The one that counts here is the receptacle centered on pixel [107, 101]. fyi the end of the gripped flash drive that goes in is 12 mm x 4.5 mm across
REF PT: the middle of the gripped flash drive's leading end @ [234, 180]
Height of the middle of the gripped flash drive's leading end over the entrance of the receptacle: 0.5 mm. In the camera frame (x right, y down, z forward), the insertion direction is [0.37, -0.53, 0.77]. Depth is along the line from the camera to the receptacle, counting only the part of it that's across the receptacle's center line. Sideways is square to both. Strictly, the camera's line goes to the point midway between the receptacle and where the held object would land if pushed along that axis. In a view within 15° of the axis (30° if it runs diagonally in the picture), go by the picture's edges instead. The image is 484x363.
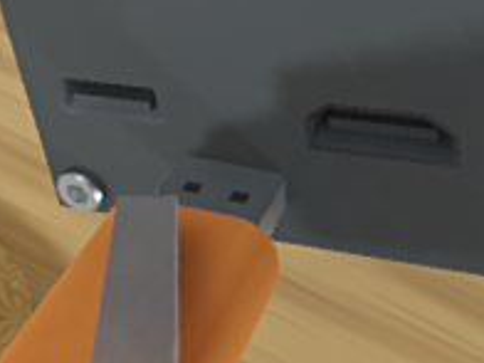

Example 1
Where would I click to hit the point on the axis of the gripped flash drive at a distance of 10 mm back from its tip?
[201, 233]
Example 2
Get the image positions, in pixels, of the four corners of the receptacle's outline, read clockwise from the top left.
[53, 76], [154, 88], [162, 125], [63, 112]
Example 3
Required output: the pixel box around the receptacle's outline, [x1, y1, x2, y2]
[53, 76, 162, 125]
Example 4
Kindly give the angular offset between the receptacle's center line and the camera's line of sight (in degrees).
48°
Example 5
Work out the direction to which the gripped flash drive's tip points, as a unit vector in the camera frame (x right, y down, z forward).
[0.36, -0.40, 0.84]
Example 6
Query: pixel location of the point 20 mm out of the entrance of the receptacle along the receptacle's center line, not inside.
[19, 225]
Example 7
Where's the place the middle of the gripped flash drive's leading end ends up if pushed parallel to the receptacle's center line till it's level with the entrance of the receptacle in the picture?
[235, 177]
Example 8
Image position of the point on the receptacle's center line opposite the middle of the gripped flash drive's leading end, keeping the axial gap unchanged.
[105, 104]
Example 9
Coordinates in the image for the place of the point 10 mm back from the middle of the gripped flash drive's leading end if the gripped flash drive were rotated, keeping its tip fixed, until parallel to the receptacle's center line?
[200, 244]
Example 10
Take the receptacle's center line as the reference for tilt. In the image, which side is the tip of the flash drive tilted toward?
Right
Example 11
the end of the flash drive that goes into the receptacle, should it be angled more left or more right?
left
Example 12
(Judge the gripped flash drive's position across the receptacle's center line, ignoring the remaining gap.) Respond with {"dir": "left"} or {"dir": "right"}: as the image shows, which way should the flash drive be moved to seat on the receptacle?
{"dir": "left"}
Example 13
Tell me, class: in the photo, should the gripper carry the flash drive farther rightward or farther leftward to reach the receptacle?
It should carry it farther leftward.
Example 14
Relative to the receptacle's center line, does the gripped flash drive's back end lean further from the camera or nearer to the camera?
nearer
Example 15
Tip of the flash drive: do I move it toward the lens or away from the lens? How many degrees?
Toward the lens, 8°
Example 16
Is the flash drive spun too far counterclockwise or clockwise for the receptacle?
Clockwise
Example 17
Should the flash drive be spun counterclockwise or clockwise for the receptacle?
Counterclockwise
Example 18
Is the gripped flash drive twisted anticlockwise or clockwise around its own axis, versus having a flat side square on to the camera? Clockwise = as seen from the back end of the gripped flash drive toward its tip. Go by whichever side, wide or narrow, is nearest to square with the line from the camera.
anticlockwise
